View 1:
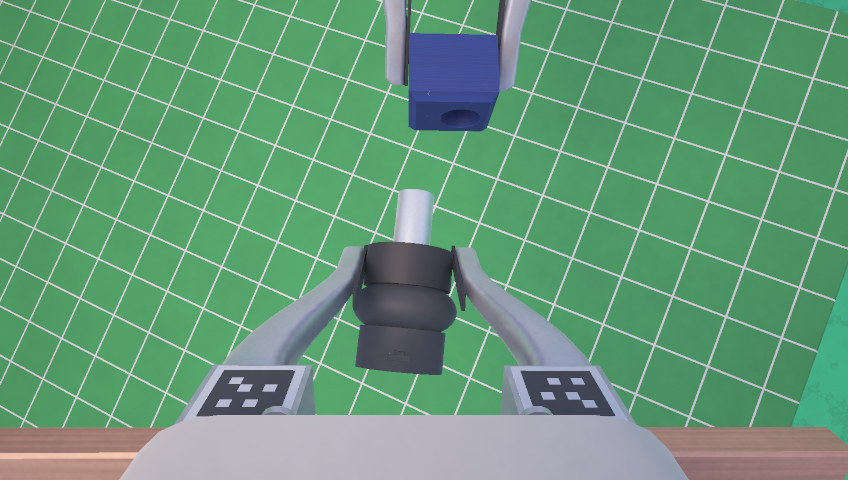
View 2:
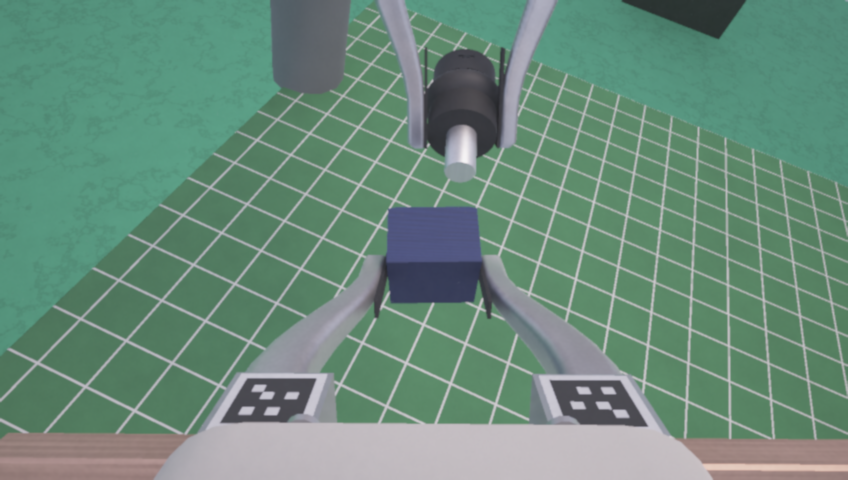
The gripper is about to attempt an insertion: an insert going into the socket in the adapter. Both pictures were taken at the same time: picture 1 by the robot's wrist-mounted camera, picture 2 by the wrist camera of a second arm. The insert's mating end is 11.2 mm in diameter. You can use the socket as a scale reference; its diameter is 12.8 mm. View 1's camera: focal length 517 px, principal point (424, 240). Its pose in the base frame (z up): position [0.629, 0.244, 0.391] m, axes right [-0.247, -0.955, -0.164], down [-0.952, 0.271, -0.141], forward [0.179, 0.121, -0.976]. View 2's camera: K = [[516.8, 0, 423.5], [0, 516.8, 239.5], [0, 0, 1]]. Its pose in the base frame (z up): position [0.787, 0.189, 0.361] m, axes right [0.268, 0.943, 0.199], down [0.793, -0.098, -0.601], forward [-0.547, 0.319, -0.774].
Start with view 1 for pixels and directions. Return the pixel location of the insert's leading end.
(416, 194)
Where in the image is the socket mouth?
(460, 119)
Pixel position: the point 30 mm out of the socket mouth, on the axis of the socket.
(461, 210)
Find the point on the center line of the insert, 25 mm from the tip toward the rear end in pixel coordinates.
(408, 273)
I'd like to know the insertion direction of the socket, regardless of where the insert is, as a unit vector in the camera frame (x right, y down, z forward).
[0.00, -0.98, 0.21]
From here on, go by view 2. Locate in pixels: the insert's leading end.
(459, 172)
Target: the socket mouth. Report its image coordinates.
(421, 228)
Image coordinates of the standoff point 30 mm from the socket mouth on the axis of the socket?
(420, 159)
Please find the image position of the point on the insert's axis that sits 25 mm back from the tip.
(462, 123)
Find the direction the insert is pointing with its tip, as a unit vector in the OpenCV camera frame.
[-0.07, 0.82, -0.57]
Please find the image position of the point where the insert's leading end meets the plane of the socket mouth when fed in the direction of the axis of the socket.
(464, 230)
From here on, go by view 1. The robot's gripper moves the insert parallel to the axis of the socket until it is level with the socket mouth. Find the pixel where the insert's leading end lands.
(416, 119)
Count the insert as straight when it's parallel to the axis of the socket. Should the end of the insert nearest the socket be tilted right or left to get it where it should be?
left
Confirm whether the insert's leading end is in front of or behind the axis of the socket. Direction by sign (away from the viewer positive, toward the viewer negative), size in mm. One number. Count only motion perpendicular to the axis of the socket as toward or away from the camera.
0.3
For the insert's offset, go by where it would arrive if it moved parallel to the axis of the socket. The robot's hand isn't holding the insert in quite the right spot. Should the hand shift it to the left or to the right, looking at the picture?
It should shift it to the right.
